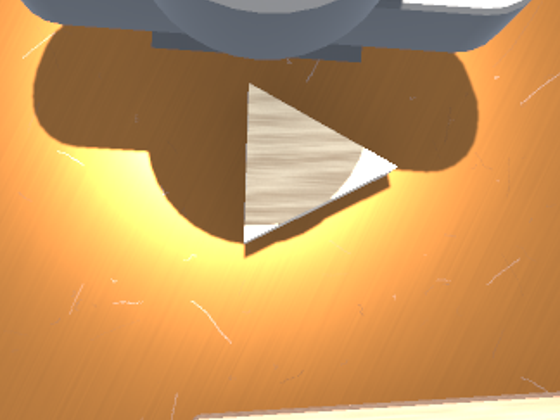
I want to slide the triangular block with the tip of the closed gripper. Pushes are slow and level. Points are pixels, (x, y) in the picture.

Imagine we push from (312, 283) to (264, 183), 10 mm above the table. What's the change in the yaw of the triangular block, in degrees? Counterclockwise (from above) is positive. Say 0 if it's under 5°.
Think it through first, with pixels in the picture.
In the picture, it goes mostly up.
The center of mass is at (295, 167).
The push's line passes left of the center of mass.
Pushing up, left of the center of mass, turns it clockwise.
Answer: -35
